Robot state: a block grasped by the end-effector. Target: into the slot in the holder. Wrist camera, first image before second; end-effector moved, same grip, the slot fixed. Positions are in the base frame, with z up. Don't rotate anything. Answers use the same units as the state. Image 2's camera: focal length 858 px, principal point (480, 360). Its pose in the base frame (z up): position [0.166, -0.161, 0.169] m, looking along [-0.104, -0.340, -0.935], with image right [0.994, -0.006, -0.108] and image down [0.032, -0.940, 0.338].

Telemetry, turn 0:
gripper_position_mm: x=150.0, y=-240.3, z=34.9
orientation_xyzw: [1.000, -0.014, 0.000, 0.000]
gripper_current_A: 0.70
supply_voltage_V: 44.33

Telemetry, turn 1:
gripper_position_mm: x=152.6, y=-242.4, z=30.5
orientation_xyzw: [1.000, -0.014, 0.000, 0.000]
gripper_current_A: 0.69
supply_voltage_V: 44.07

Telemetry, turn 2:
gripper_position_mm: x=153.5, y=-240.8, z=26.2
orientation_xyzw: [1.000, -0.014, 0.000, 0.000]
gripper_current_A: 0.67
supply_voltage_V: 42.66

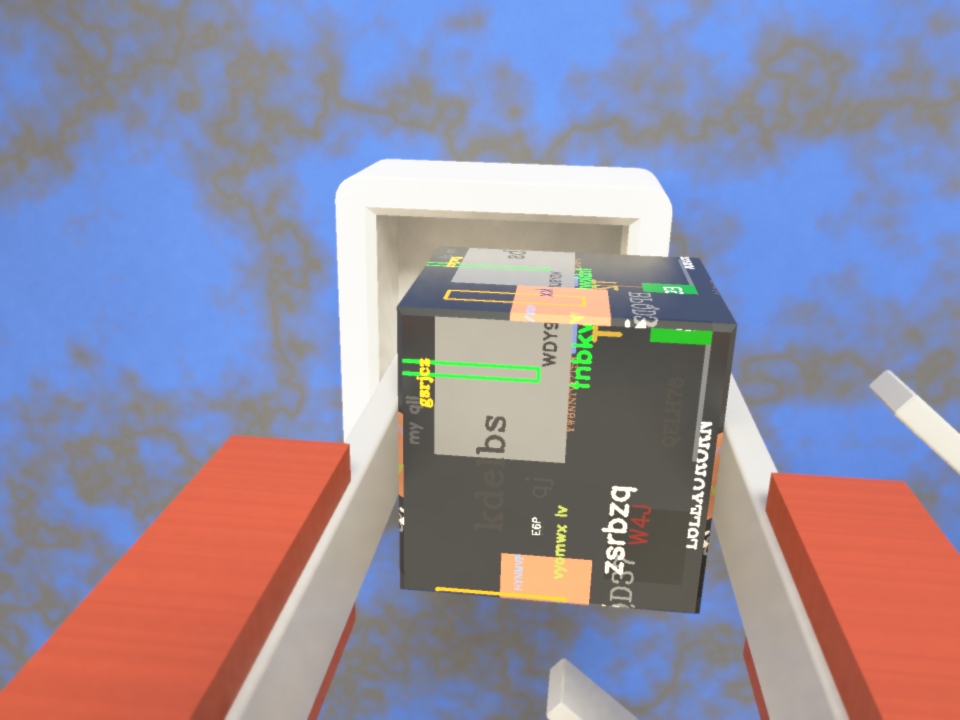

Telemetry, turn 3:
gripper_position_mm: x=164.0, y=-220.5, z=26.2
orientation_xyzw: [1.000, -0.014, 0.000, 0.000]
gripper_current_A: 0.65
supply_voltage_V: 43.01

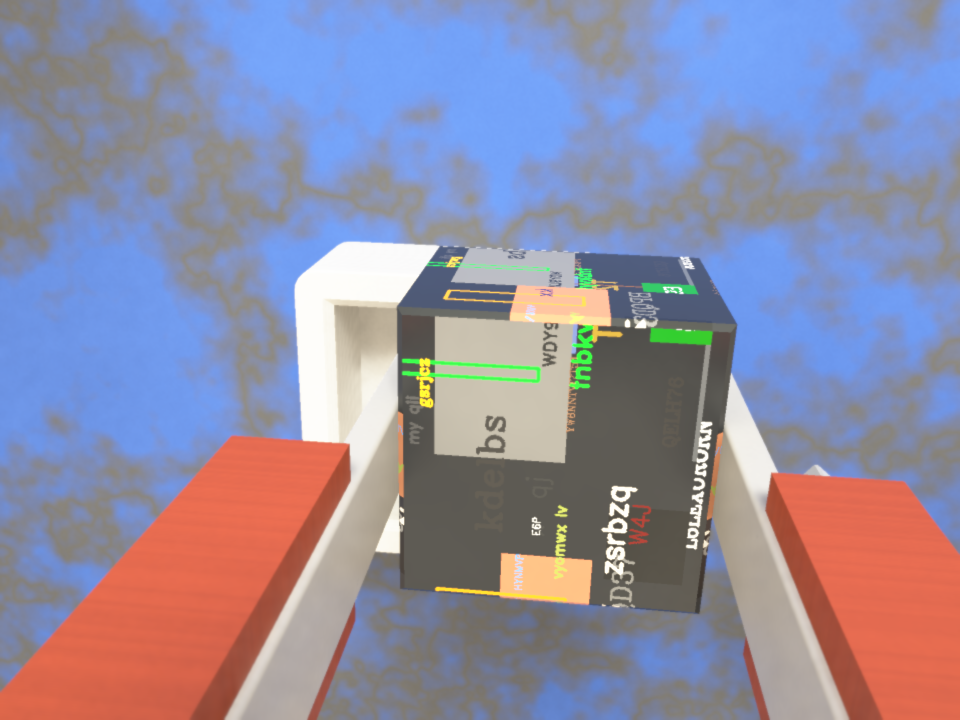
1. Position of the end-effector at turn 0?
x=150.0, y=-240.3, z=34.9
